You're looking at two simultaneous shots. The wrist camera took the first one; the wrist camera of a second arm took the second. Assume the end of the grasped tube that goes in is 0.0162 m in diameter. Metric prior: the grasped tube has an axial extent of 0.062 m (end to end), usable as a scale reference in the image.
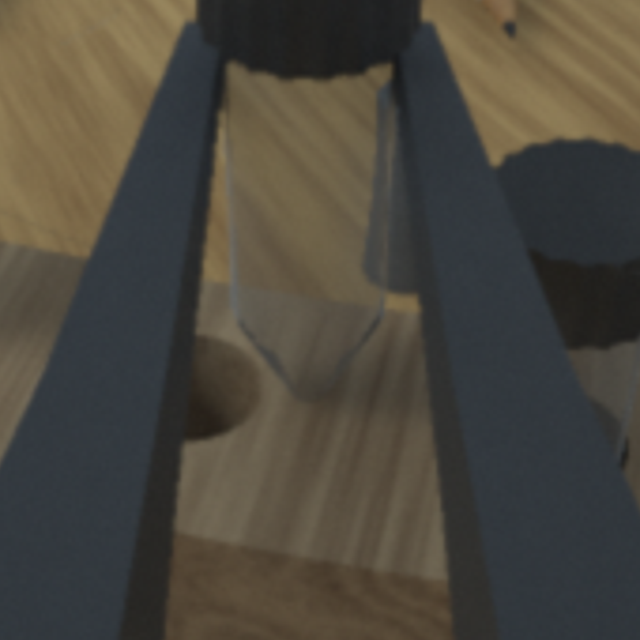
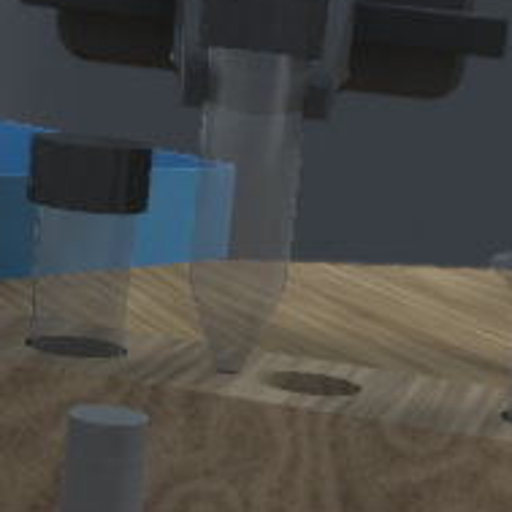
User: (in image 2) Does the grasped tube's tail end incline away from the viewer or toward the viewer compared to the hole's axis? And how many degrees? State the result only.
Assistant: 4° away
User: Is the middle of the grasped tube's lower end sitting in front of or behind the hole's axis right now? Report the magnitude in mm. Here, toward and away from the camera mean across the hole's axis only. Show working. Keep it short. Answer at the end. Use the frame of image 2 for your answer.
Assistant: Image 2: leading end at [227, 372], hole at [309, 383]
Image 1: leading end at [308, 389], hole at [186, 386]
Let g be the gap along the axis, d the offset away from image 2's camera, and s the offset to the right in image 2
s ≈ -13.9 mm
In image 2 it looks 0.3 mm out along the axis: 0.98 g + 0.2 d = 0.3
In image 1 it looks -1.5 mm out along the axis: 0.7 g - 0.7 d + 0.11 s = -1.5
Solving: g = 0.3 mm, d = 0.2 mm
=> 0.2 mm behind
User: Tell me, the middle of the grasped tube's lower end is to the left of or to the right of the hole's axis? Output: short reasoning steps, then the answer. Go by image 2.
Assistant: Leading end at [227, 372], hole at [309, 383]
Gap along the axis ≈ 0.3 mm
Pushed straight in, it lands at [227, 373]
Its miss has a component of 82.8 px to the left
Scale that way ≈ 5.94 px/mm
Offset = 82.8 / 5.94 = 13.9 mm
=> left
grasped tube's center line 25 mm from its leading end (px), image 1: [308, 232]
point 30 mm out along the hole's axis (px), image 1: [170, 180]
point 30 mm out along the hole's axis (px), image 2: [331, 203]
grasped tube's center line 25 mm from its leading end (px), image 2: [243, 221]
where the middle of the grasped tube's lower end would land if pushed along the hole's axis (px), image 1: [308, 391]
